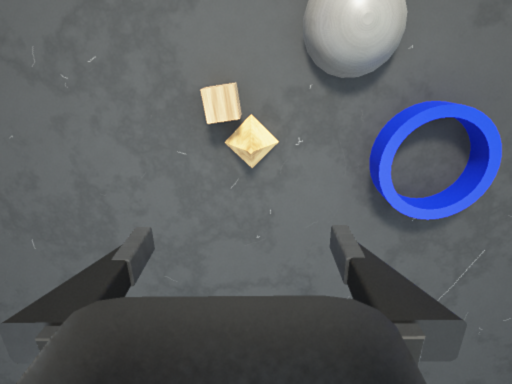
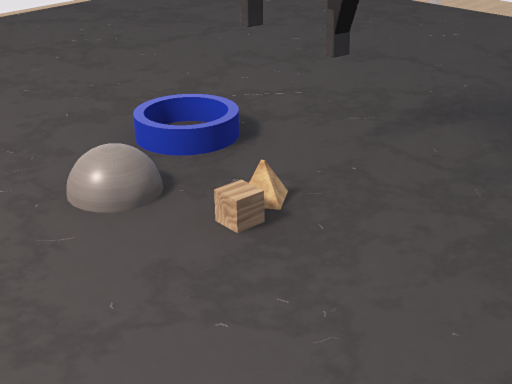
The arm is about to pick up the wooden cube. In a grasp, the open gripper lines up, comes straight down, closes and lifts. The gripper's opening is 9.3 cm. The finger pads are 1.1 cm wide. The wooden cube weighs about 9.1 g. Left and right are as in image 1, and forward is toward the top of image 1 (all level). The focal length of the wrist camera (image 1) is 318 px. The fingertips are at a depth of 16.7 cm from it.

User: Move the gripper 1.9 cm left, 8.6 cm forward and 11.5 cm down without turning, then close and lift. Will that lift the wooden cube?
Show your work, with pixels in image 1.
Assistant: Open fingertips: [161, 63] and [283, 61]
Their height above the table: 0.4 cm
Way in: clear.
Between the pads: nothing. They close 0.9 cm to the side of it.
Answer: No.
